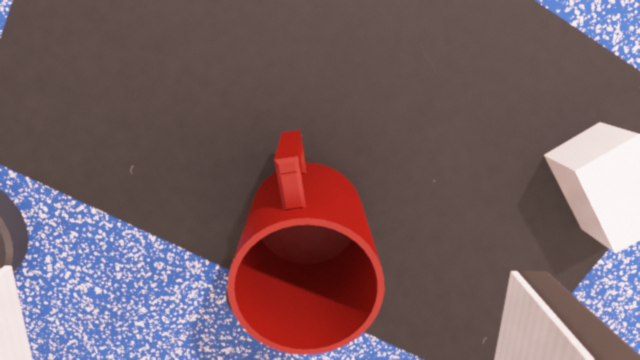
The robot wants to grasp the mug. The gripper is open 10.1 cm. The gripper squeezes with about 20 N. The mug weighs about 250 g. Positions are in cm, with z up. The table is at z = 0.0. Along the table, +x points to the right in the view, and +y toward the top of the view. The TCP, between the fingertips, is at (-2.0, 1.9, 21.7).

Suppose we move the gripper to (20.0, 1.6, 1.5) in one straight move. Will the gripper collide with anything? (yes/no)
no
